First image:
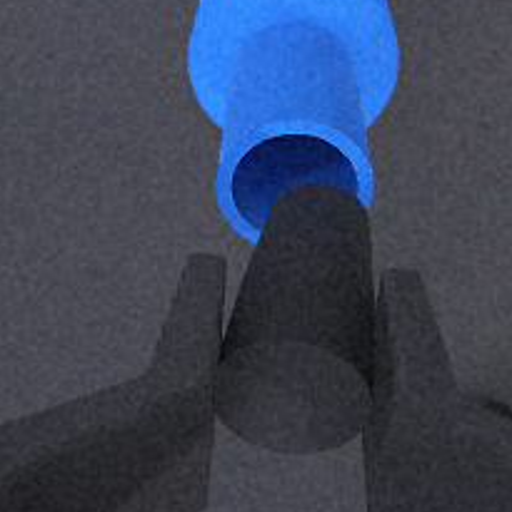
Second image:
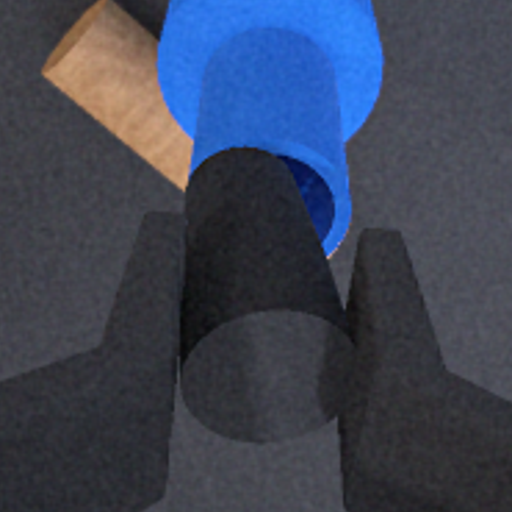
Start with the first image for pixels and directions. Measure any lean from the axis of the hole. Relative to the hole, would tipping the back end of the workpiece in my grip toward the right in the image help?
Yes

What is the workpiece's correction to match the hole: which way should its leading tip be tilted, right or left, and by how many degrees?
Left, 7 degrees

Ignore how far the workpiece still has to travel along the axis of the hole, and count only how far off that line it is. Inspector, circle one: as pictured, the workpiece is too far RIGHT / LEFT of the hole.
Right

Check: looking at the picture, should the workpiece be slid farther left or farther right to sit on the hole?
Farther left

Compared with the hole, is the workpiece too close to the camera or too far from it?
Too far
